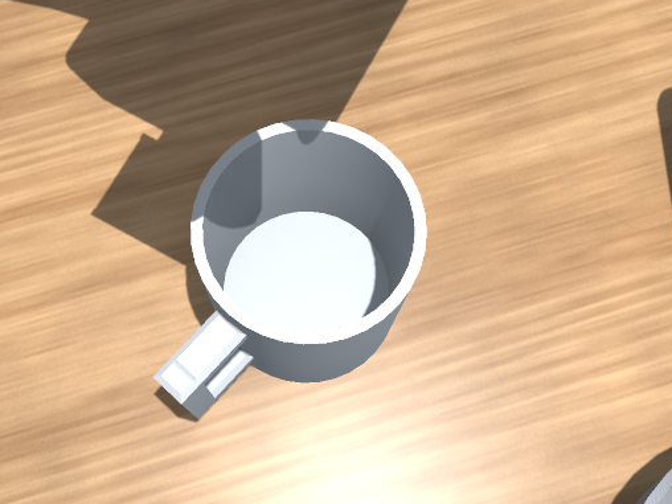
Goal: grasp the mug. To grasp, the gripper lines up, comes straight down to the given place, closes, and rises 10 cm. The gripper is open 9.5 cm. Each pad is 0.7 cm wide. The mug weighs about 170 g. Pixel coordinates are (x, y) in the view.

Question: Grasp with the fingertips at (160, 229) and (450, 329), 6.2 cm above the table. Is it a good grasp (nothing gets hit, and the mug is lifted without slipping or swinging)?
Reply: Yes
